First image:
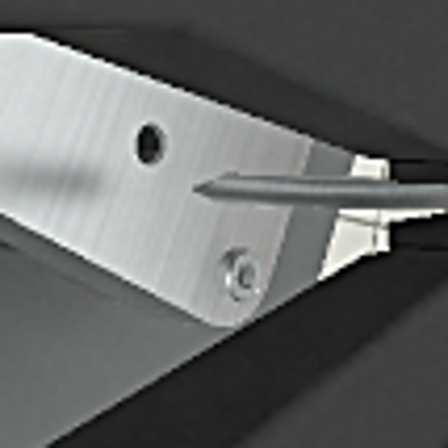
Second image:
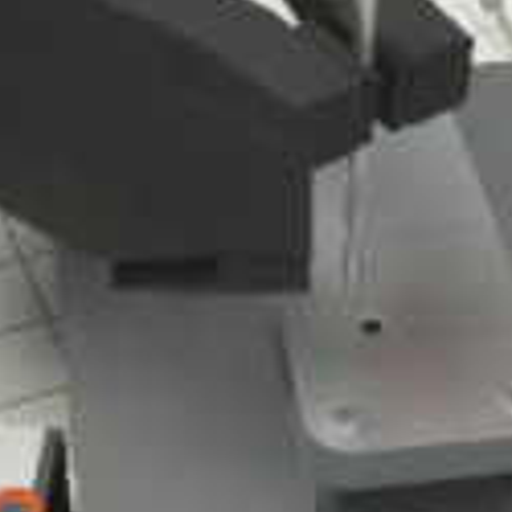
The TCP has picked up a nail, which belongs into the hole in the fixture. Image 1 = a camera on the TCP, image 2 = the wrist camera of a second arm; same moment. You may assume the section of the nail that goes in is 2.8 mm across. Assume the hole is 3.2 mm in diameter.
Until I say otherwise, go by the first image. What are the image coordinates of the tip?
(194, 189)
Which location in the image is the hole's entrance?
(150, 144)
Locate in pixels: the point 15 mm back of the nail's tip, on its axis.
(314, 192)
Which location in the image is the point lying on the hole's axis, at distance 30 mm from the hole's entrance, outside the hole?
(416, 153)
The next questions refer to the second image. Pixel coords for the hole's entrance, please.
(371, 324)
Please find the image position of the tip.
(352, 310)
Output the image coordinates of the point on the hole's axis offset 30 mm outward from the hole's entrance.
(389, 155)
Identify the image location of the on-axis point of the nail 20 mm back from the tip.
(357, 188)
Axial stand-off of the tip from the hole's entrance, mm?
5 mm
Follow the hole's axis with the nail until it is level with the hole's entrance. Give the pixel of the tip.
(349, 337)
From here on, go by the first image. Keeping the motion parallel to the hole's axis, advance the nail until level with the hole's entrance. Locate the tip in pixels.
(152, 187)
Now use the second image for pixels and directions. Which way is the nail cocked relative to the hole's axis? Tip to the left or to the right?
right
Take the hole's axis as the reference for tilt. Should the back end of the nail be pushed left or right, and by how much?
Right, 2.2°
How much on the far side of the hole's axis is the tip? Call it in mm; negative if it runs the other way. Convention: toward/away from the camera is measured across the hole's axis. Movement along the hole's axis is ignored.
-3
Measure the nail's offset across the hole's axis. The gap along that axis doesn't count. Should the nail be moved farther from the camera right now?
Yes
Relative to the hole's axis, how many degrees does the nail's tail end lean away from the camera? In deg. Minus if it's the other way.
4.8
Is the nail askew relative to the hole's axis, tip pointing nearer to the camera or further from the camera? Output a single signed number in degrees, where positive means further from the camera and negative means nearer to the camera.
-4.8
